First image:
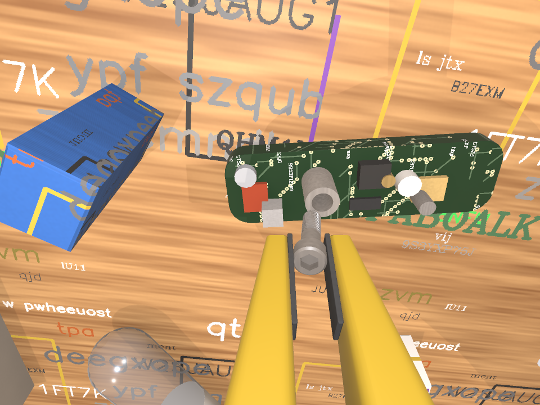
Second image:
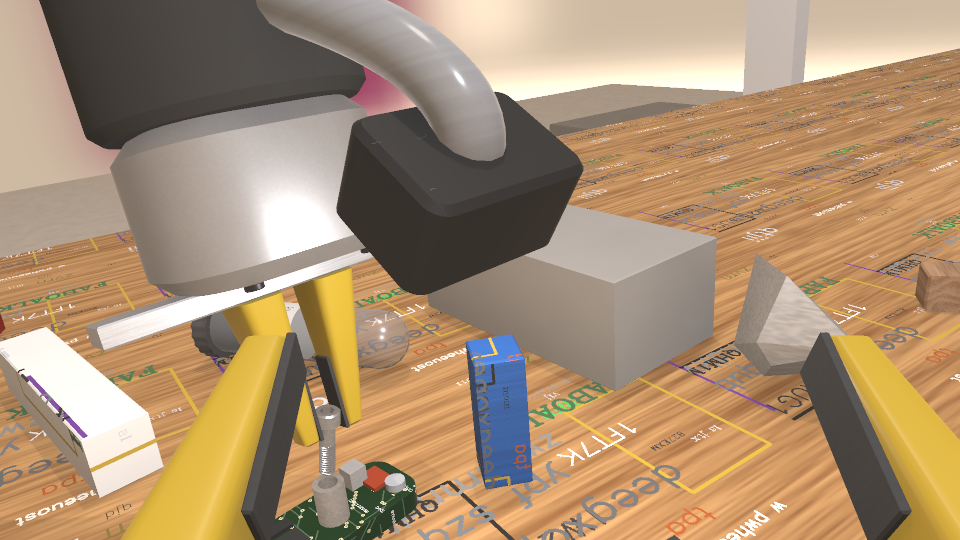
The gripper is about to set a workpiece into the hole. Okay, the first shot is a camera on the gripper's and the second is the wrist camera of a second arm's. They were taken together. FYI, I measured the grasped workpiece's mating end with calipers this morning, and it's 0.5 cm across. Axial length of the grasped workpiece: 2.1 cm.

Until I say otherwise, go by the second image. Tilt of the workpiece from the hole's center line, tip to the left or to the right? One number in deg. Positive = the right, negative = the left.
-9
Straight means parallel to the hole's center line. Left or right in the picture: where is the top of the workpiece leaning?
Right
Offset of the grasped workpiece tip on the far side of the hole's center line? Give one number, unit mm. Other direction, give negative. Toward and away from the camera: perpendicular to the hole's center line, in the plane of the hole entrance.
5.2
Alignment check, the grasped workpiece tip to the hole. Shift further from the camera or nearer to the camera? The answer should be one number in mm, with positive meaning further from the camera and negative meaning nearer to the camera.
-5.2
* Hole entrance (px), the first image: (322, 202)
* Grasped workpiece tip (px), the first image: (311, 217)
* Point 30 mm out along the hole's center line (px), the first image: (342, 281)
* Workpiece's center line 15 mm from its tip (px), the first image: (310, 248)
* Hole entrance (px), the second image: (327, 482)
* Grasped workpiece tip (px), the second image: (327, 470)
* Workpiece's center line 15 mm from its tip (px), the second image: (327, 427)
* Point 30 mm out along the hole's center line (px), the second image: (311, 393)
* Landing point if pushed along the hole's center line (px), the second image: (327, 472)
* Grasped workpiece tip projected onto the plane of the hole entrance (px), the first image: (311, 216)
